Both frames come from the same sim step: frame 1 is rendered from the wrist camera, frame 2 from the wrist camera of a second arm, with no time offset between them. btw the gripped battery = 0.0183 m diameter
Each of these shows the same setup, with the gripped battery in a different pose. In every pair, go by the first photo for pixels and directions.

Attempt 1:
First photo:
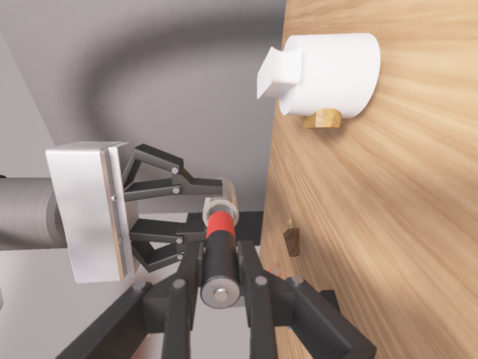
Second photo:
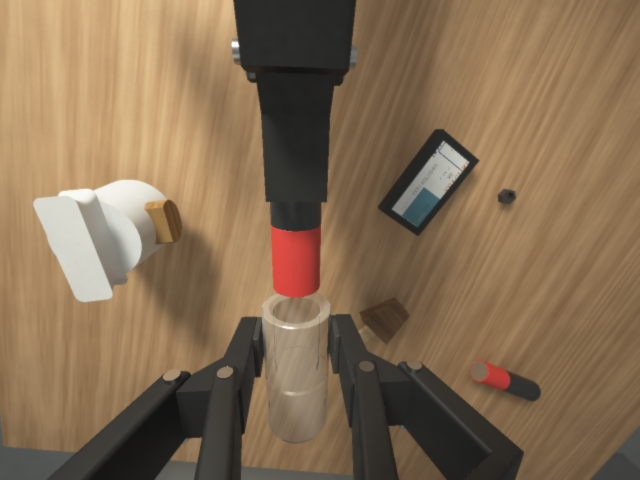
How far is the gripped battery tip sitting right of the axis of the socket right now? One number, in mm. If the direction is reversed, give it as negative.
0.0
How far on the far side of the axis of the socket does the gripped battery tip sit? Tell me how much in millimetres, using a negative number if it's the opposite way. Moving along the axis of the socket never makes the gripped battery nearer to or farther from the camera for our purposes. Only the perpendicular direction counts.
0.0
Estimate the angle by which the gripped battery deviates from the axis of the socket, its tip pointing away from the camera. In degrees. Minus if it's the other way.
0
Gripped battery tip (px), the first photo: [220, 222]

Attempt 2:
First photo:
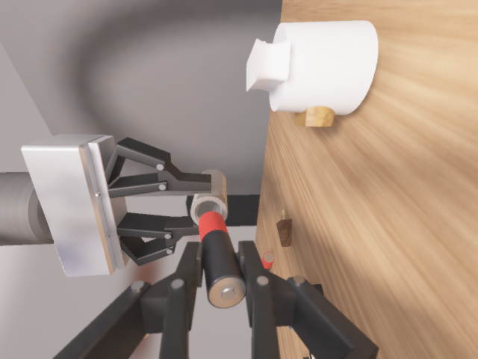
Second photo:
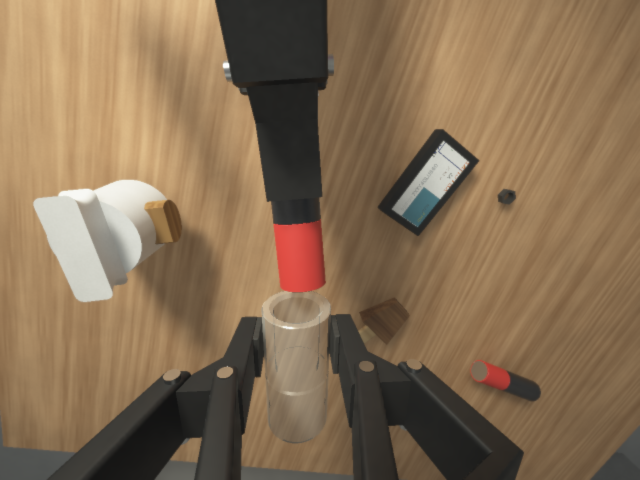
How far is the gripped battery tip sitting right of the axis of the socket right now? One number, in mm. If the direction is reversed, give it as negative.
2.1
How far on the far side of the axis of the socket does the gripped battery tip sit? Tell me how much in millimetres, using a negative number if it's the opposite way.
2.4
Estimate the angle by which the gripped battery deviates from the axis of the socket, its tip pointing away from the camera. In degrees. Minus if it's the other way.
6
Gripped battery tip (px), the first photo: [211, 222]

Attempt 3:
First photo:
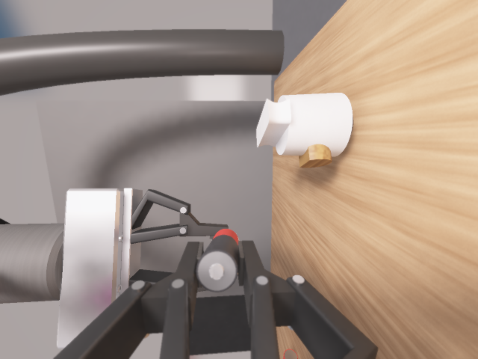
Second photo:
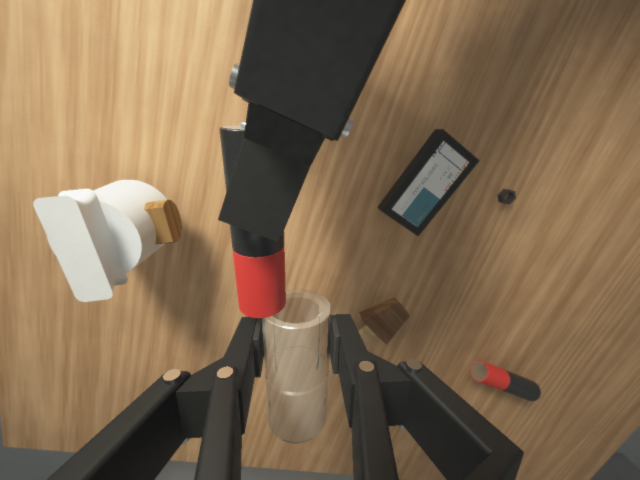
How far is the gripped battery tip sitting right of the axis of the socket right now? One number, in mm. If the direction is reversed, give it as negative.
-0.8
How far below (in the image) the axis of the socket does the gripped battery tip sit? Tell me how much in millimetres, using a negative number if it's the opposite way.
-13.4
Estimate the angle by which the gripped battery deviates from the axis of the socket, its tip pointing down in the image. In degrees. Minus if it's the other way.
0
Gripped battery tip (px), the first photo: [226, 241]

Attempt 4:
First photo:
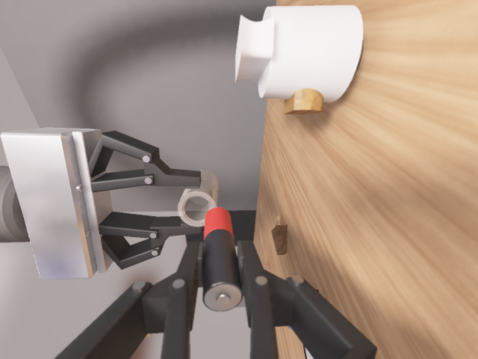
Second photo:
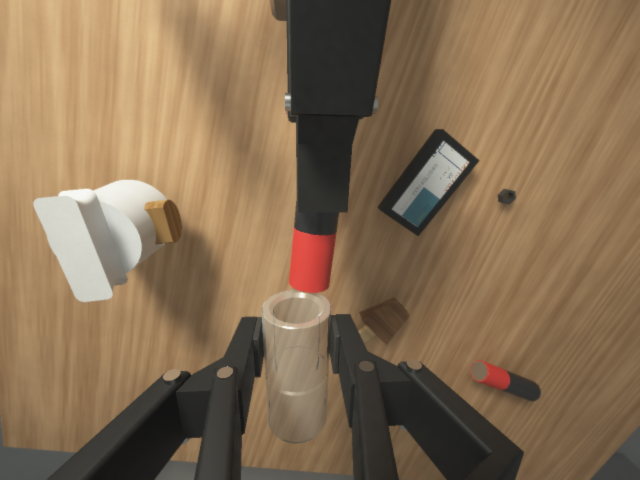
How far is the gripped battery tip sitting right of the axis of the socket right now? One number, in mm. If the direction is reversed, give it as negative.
15.1
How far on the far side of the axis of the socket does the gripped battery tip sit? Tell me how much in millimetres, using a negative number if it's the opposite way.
3.7
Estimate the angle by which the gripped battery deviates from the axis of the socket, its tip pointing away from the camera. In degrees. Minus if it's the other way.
-5
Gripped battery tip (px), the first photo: [217, 218]
